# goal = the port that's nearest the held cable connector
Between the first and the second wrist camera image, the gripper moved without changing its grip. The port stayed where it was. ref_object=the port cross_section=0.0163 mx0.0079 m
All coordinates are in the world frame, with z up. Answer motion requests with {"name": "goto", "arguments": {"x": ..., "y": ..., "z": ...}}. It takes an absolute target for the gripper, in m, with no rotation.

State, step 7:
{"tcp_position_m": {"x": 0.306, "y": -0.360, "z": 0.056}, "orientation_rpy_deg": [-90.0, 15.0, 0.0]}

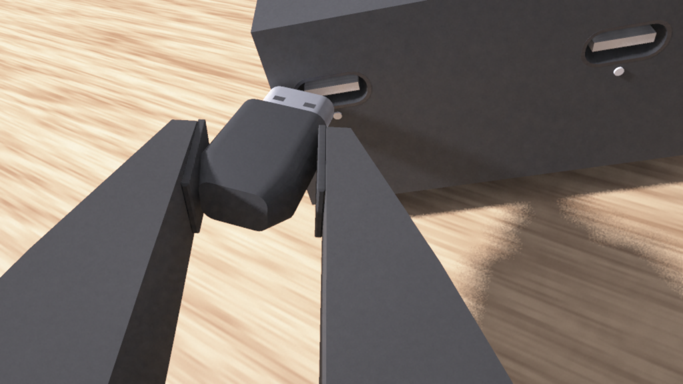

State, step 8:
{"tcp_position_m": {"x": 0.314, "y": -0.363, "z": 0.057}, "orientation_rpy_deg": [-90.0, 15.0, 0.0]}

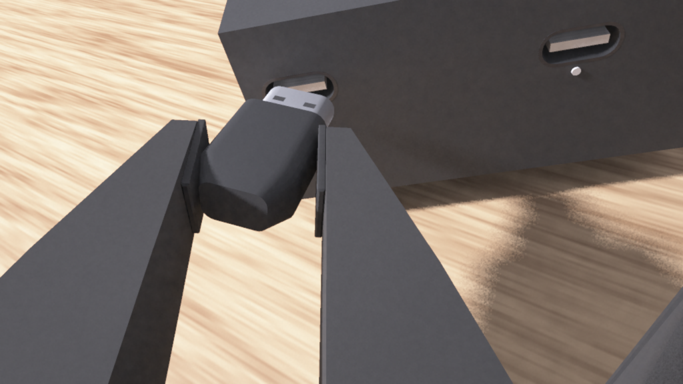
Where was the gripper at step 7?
{"x": 0.306, "y": -0.360, "z": 0.056}
